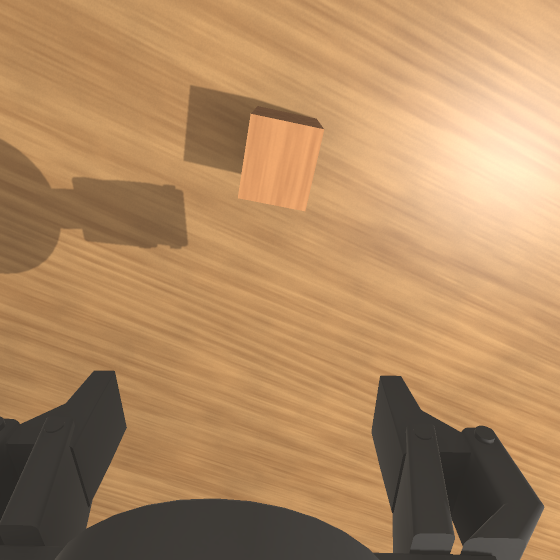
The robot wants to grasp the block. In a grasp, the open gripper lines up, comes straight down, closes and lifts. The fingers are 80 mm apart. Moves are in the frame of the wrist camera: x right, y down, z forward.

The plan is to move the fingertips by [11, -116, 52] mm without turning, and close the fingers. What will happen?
It's held firmly, and lifts cleanly.

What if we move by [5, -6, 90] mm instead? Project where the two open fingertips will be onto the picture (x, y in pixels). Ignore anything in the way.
[195, 340] and [345, 342]

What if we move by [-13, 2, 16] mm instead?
[103, 394] and [329, 398]
